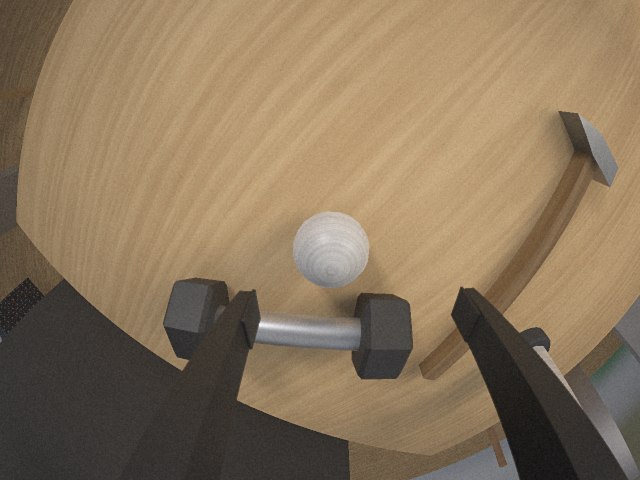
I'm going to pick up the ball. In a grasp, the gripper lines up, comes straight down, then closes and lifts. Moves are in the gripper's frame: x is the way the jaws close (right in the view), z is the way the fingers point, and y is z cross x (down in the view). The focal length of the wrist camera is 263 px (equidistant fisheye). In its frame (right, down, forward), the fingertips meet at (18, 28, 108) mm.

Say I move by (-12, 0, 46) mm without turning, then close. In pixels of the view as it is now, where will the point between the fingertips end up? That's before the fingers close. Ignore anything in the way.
(331, 251)

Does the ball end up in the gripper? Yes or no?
Yes
